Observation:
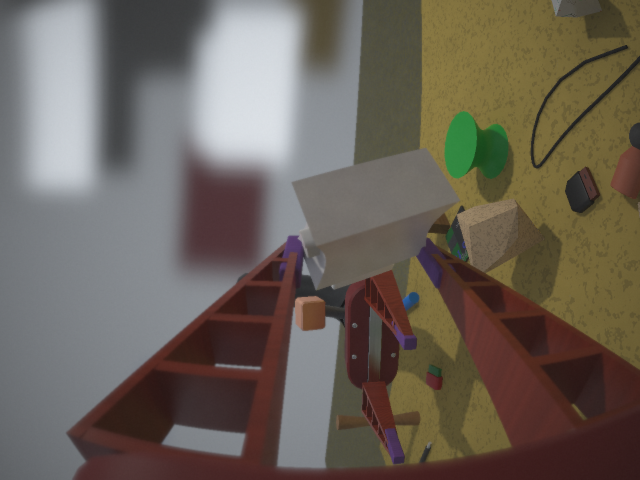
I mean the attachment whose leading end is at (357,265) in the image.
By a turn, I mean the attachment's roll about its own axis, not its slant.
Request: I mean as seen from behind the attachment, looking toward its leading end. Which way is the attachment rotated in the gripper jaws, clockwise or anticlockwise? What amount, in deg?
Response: 20° anticlockwise

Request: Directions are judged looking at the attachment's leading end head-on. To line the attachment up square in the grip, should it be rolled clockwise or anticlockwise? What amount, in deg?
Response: 20° anticlockwise
